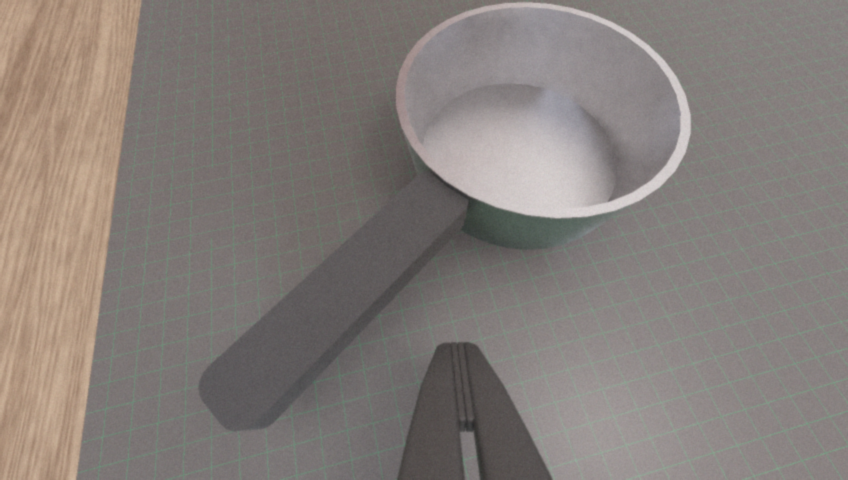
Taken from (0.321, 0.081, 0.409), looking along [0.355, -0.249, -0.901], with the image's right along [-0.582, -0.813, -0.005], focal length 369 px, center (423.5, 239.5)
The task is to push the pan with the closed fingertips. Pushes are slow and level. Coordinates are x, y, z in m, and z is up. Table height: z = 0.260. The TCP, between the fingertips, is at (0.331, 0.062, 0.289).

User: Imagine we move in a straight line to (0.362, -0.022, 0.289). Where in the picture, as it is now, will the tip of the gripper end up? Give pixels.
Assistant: (573, 158)

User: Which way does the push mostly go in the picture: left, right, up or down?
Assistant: up

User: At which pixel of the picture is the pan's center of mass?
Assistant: (513, 147)

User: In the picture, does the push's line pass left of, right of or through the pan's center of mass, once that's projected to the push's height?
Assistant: Right of it

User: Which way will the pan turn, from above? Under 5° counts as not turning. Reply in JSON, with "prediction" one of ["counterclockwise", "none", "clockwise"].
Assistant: {"prediction": "counterclockwise"}
